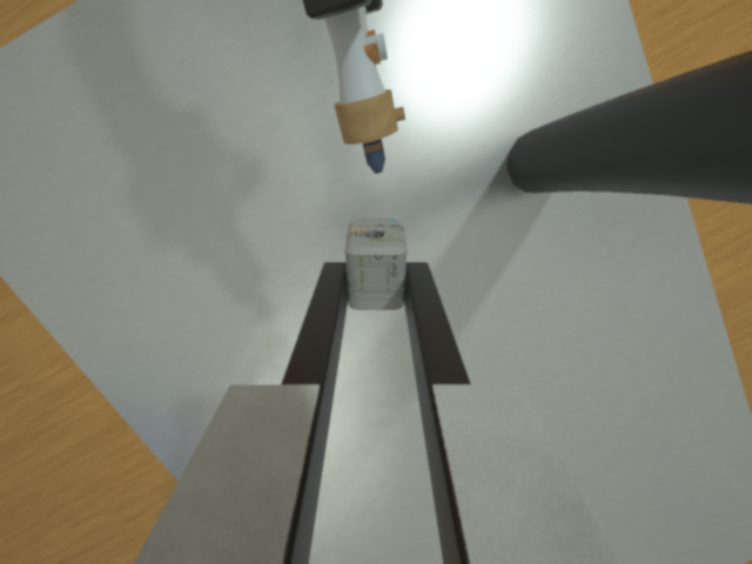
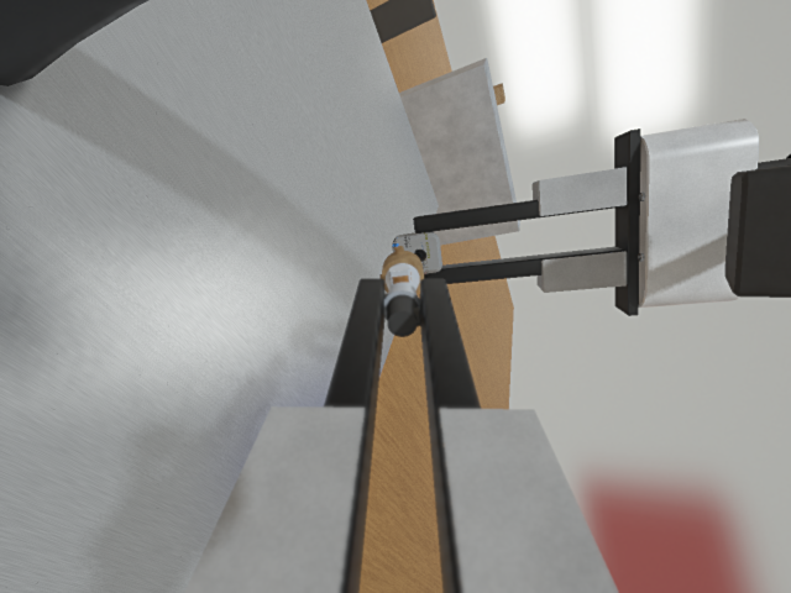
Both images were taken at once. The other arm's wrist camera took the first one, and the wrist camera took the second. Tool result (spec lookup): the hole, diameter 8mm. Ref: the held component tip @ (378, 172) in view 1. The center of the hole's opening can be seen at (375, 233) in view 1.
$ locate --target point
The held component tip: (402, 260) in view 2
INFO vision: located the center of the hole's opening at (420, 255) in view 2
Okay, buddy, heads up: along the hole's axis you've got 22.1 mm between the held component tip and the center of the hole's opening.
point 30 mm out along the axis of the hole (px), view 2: (422, 262)
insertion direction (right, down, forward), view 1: [0.00, 0.81, 0.58]

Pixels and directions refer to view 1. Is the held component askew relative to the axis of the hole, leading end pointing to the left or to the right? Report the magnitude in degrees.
12° right

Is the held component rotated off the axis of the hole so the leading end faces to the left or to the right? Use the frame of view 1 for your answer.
right

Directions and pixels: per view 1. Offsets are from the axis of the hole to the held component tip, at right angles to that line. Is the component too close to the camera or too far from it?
Too far

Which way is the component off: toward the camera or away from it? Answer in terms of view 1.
Away from the camera, 11 mm.
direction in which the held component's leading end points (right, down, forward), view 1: [0.21, 0.81, 0.55]
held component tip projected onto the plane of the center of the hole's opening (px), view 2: (403, 255)
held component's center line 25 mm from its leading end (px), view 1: (363, 104)
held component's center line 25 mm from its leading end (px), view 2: (402, 277)
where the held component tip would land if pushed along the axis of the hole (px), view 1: (378, 222)

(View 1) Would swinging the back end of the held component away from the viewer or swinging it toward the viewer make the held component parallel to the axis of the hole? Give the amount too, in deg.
1° toward
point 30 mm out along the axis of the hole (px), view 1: (374, 159)

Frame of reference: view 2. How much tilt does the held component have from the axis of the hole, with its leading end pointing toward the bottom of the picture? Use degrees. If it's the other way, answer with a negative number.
-12

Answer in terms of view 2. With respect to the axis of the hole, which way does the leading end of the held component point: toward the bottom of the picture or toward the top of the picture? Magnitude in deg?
12° up
